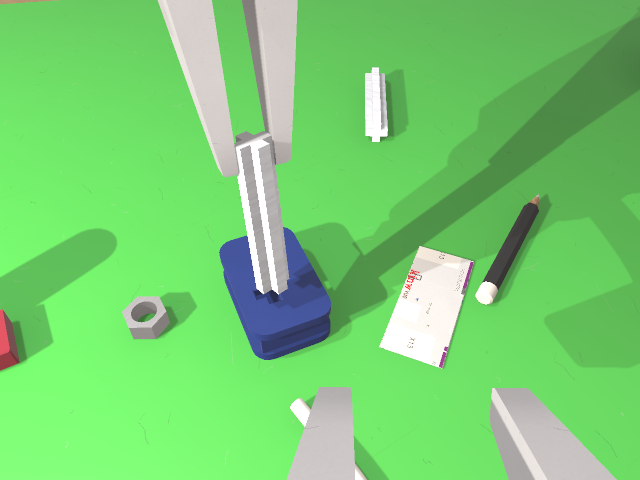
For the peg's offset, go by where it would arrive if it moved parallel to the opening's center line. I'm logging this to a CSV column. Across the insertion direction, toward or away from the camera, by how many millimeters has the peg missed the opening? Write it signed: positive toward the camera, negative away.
6.0
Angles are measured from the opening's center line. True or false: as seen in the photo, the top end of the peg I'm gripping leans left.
True
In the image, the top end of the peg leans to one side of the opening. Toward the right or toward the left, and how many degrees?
Toward the left, 1.8°
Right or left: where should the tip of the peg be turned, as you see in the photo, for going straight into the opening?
left
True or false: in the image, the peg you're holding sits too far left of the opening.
False
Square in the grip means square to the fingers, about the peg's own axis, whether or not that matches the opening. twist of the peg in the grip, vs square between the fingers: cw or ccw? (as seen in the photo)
ccw
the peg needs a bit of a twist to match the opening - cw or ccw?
cw
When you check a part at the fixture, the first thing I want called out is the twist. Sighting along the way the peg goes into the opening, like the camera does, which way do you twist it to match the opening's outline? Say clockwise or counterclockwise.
clockwise
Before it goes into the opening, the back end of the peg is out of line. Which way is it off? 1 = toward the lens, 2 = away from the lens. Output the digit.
2
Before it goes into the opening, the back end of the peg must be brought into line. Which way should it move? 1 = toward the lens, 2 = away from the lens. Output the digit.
1
